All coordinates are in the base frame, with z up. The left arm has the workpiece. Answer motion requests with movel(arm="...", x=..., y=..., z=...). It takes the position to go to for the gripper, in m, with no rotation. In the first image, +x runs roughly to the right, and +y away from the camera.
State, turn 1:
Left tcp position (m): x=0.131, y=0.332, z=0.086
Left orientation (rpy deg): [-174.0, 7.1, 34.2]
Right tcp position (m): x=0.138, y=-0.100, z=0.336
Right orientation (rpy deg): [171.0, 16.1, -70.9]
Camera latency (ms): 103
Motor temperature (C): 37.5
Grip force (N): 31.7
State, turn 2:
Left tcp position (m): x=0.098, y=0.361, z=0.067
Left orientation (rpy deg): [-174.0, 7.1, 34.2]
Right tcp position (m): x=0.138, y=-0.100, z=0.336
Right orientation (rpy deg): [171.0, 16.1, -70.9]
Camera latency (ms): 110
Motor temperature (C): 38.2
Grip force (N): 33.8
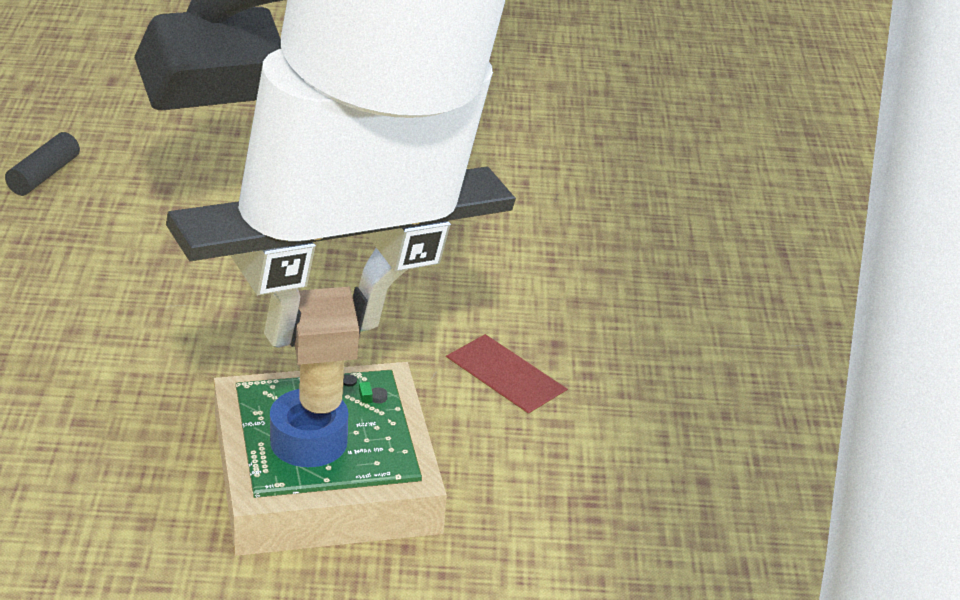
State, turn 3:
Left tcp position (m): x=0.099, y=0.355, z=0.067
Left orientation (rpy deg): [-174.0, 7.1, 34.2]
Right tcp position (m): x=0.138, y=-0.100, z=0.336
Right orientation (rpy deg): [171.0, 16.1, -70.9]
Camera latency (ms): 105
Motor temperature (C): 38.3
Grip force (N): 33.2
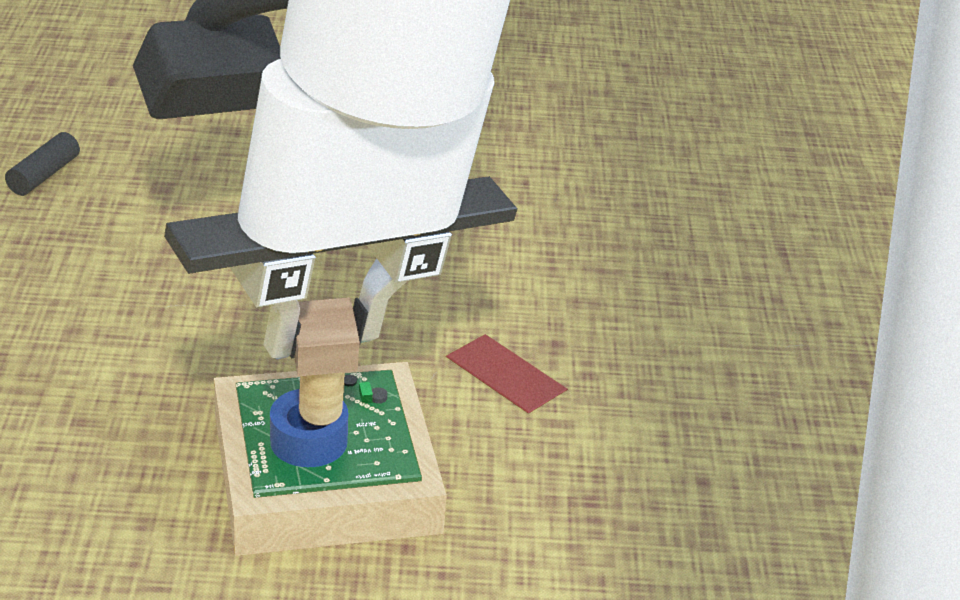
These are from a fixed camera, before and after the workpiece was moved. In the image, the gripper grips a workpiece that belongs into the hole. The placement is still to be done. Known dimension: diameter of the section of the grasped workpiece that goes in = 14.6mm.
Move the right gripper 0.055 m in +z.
movel(arm="right", x=0.138, y=-0.100, z=0.391)

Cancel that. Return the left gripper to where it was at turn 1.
movel(arm="left", x=0.131, y=0.332, z=0.086)
